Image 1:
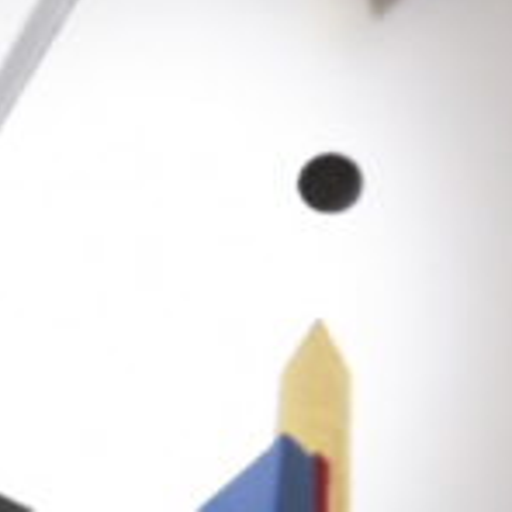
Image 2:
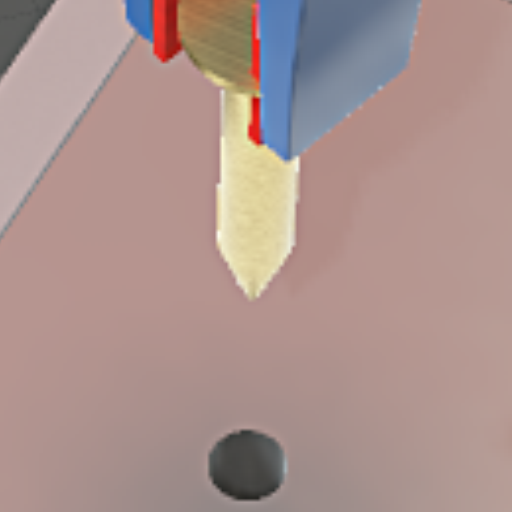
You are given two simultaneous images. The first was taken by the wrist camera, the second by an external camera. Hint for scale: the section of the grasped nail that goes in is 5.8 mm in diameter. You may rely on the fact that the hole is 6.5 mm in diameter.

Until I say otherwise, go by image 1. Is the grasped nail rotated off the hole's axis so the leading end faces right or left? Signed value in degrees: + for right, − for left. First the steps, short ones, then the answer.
Leading end at (318, 318)
10 mm back along its center line: (314, 393)
If it were straight, that would be at (313, 390)
The difference has a component of 1.0 px right
At about 13.76 px/mm, that's 1.0 / 13.76 = 0.1 mm
Its tail end leans asin(0.1 / 10) = 1° that way, so its leading end points left
Final answer: -1
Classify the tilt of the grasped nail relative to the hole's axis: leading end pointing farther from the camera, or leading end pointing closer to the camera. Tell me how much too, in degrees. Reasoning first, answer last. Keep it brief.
If it were straight, the grasped nail would be seen about 29° from end-on
It's seen about 31° from end-on
Its tail end leans 31 - 29 = 2° farther from the camera, so its leading end points closer to the camera
Final answer: 2° closer
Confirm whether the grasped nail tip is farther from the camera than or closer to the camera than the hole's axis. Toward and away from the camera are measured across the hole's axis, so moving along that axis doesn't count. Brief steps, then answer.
Image 1: leading end at (318, 318), hole at (329, 183)
Image 2: leading end at (252, 294), hole at (247, 465)
Let g be the gap along the axis, d the offset away from image 1's camera, and s the offset to the right in image 1
s ≈ -0.1 mm
In image 1 it looks 10.2 mm out along the axis: 0.43 g + 0.9 d = 10.2
In image 2 it looks 13.2 mm out along the axis: 0.48 g - 0.88 d = 13.2
Solving: g = 25.7 mm, d = -1.0 mm
Final answer: closer
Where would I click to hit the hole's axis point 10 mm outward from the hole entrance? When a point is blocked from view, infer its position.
(326, 235)
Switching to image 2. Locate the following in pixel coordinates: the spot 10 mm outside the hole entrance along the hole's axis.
(249, 404)
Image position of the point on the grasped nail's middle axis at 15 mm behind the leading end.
(257, 196)
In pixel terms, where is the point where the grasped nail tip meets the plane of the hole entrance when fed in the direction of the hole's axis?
(246, 455)
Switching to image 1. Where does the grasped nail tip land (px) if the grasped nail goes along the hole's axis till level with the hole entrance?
(328, 174)
